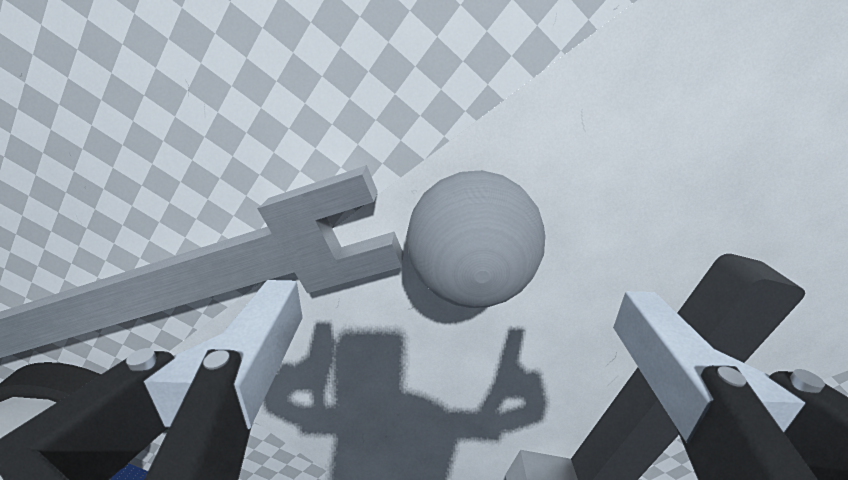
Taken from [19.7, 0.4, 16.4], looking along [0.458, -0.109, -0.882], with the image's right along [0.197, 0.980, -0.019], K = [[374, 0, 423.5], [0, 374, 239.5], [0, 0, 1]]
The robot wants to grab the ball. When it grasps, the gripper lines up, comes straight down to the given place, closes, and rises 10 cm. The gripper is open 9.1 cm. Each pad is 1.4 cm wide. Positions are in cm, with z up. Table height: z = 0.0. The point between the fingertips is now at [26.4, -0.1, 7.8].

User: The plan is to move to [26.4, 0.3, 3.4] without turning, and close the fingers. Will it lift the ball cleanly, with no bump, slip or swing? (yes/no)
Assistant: yes

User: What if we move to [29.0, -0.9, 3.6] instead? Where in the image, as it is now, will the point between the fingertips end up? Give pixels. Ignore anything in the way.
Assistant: [441, 293]

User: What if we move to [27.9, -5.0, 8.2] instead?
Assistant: [307, 374]
